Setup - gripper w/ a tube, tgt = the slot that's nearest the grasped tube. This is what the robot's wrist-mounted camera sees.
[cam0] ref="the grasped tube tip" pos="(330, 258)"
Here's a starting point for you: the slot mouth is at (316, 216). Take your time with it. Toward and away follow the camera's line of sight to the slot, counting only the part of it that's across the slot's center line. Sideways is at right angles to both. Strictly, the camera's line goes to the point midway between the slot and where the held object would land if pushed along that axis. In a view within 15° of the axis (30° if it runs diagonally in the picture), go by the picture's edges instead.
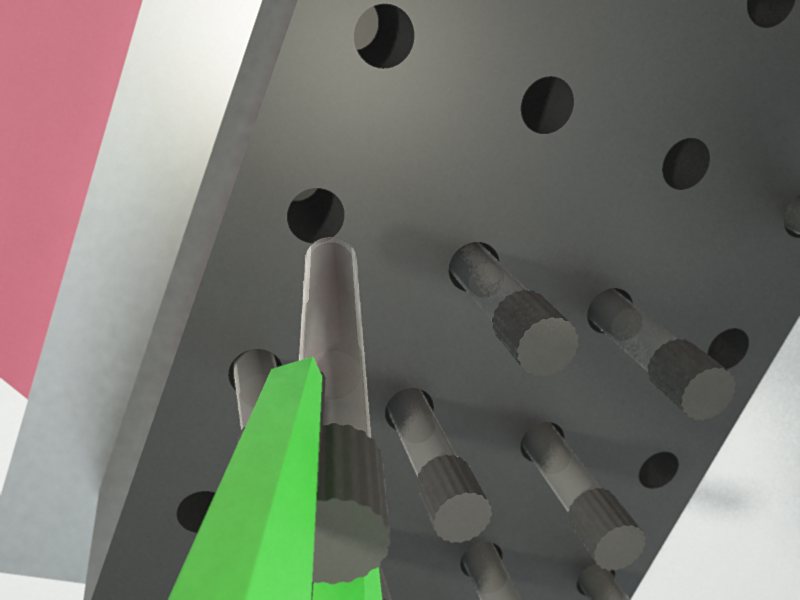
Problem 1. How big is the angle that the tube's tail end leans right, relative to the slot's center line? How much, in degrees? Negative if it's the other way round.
-10

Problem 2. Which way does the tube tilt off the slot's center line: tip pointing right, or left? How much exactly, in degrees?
Right, 10°

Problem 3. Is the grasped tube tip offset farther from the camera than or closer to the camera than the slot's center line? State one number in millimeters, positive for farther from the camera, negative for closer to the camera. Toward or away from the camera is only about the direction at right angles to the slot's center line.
1

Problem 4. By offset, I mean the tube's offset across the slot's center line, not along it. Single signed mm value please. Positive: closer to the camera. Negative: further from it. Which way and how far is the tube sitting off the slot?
-1
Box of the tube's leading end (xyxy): [307, 237, 354, 279]
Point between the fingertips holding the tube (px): (322, 419)
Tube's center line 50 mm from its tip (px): (332, 432)
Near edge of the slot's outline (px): (303, 191)
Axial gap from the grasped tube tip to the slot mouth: 20 mm
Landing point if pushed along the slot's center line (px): (313, 223)
